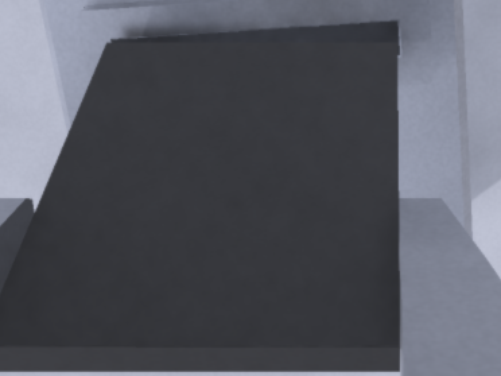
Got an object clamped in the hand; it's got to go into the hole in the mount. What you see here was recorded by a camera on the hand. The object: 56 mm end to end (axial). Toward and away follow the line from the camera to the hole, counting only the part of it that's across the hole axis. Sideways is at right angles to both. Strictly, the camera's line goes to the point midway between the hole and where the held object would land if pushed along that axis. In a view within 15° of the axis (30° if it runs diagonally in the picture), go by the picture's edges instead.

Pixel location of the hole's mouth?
(256, 48)
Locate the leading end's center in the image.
(253, 54)
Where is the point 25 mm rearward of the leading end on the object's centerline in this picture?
(232, 163)
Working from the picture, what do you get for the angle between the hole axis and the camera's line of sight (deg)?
20
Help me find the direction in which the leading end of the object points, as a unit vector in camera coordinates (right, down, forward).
[0.00, -0.63, 0.77]
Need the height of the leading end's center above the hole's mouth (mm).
3
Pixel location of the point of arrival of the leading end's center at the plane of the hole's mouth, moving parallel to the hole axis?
(256, 48)
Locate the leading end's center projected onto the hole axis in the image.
(253, 54)
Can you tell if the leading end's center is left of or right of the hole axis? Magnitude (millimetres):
0 mm
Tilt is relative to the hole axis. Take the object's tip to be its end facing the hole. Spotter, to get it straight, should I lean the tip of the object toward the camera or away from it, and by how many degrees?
Away from the camera, 18°
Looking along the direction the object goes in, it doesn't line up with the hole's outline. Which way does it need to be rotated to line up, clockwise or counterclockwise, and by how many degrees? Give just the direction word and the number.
counterclockwise 4
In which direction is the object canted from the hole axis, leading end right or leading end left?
Left
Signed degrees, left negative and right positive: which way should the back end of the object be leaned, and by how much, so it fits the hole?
-9°
